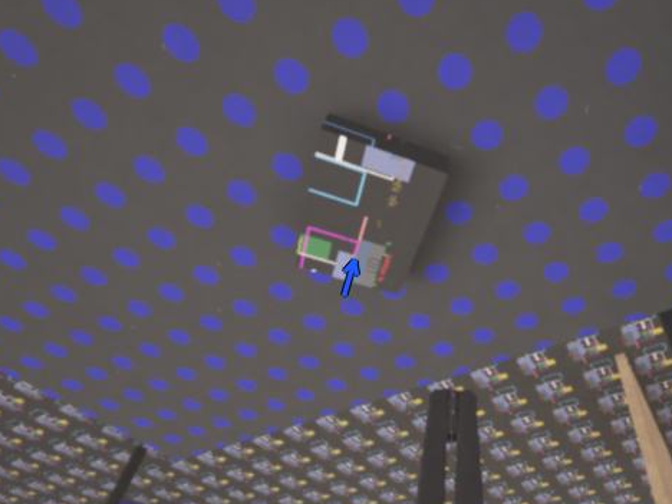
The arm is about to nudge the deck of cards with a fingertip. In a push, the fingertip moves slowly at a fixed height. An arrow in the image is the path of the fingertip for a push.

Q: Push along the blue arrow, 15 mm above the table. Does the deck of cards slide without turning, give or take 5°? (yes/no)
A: yes
